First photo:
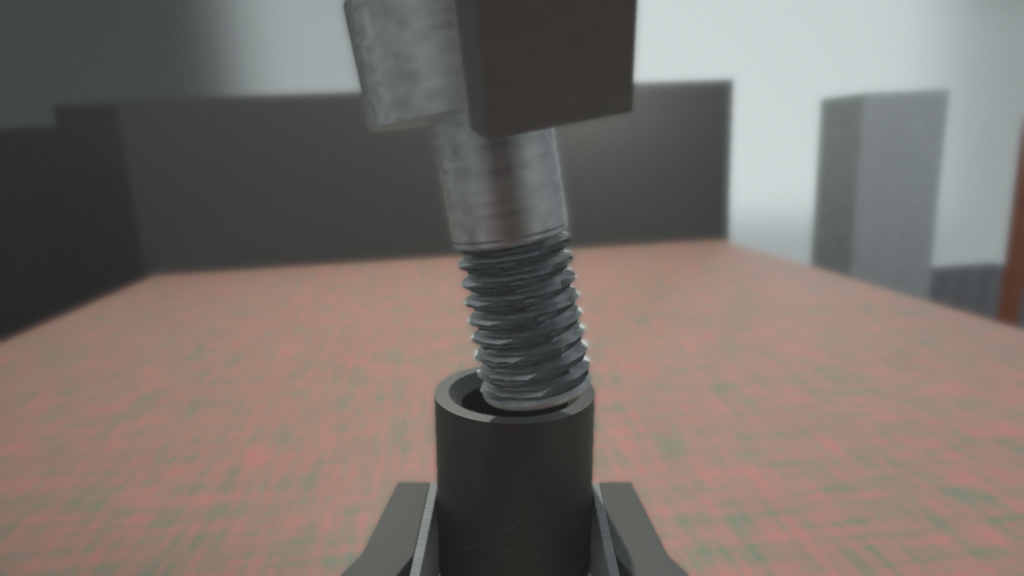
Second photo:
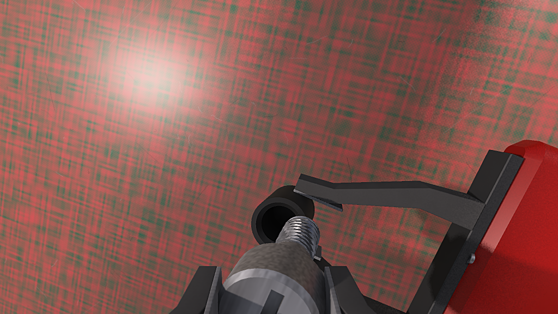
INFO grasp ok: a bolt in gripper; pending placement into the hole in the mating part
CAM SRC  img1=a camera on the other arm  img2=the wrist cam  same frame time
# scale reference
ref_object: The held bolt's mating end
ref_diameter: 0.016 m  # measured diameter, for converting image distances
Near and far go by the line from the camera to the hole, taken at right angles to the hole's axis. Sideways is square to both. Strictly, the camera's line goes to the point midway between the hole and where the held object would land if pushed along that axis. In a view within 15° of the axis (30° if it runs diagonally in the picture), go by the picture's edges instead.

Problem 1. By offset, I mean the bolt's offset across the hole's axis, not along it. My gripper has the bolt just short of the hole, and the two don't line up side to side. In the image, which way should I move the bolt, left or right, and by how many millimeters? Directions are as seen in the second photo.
Left, 9.9 mm
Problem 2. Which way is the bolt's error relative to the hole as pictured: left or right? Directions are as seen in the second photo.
Right
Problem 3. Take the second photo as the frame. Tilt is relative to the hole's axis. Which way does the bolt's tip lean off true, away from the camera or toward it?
Toward
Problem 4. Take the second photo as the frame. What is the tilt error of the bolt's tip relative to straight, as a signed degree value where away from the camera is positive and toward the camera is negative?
-10°
